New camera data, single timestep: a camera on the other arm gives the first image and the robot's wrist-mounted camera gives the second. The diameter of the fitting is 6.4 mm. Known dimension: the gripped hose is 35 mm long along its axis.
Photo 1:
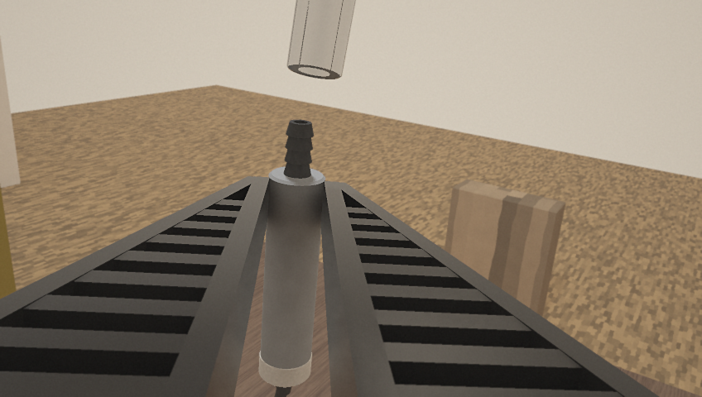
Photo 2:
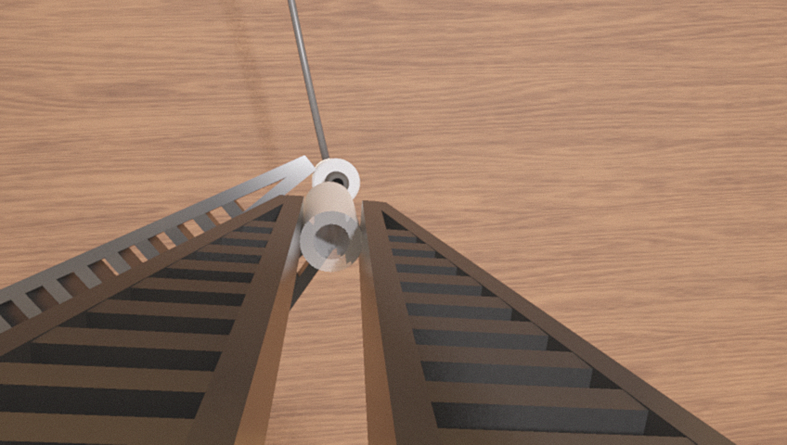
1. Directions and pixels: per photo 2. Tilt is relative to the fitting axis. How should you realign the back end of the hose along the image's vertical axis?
Tilt it up
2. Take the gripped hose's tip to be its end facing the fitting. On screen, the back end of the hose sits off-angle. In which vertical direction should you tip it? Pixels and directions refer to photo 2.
Up
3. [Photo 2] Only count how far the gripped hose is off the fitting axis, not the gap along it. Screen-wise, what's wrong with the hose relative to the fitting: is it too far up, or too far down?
It's too far down on the screen.
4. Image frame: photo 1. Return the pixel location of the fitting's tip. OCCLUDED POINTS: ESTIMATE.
x=300, y=122
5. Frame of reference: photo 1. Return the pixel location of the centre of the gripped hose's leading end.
x=314, y=71
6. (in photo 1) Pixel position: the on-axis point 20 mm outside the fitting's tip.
x=306, y=29
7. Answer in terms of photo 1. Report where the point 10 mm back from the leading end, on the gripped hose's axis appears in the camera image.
x=322, y=23
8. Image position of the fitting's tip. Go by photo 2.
x=337, y=184
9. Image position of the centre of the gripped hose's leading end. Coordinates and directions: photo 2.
x=328, y=205
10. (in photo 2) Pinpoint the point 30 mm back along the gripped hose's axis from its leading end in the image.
x=331, y=234
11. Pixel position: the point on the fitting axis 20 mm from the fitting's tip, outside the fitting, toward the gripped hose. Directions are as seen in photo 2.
x=340, y=186
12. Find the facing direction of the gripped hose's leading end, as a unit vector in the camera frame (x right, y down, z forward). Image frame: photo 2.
[-0.11, -0.21, 0.97]
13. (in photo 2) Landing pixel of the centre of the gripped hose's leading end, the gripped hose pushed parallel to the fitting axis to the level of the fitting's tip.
x=327, y=202
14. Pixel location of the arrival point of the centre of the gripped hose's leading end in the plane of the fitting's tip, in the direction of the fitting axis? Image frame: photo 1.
x=310, y=127
